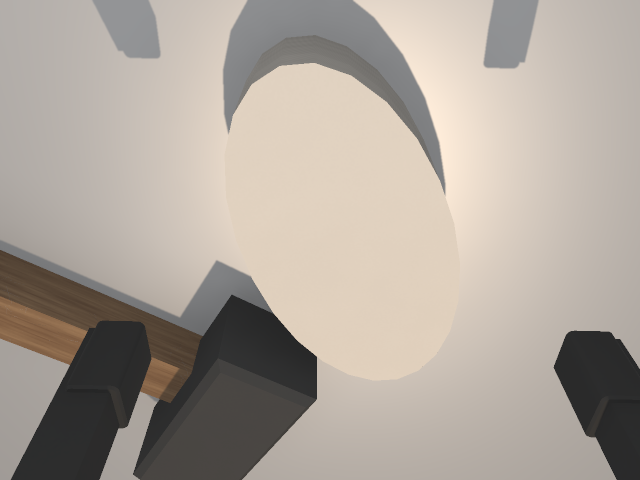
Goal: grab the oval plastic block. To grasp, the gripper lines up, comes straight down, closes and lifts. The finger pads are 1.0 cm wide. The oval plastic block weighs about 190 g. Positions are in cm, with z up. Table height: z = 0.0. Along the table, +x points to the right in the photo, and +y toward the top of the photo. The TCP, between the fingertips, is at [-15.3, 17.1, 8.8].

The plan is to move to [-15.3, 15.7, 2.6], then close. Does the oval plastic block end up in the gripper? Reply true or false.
true

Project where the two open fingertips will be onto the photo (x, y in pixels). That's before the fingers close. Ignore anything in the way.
[207, 240] and [481, 247]

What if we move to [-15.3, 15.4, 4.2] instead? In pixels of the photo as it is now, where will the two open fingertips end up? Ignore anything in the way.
[198, 275] and [490, 281]
